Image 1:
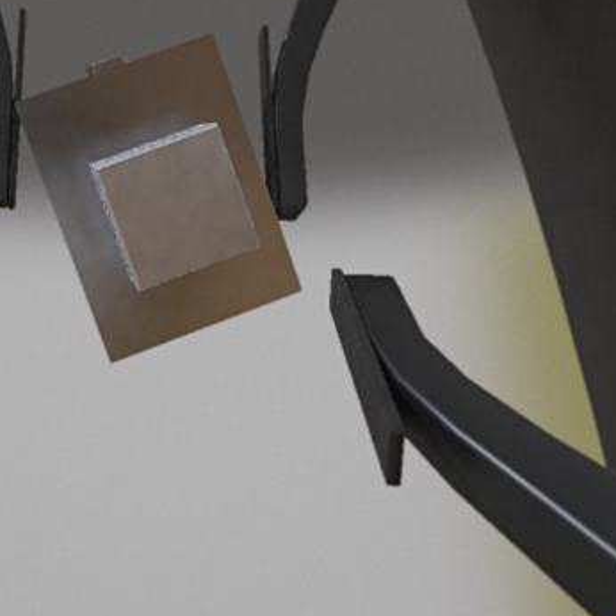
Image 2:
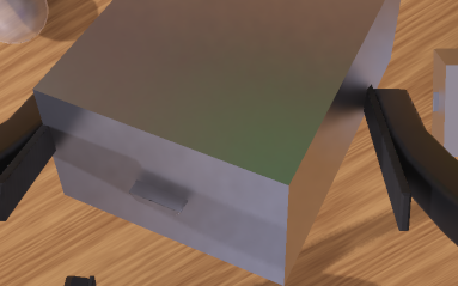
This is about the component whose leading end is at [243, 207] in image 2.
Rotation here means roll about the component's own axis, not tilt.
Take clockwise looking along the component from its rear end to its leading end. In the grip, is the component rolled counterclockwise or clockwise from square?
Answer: Clockwise
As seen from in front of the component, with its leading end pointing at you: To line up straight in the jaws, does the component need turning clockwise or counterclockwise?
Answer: Clockwise
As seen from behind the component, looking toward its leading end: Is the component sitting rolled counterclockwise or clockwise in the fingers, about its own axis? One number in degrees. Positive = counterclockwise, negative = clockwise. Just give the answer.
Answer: -23
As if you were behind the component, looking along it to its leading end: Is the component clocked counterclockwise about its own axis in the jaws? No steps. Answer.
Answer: No
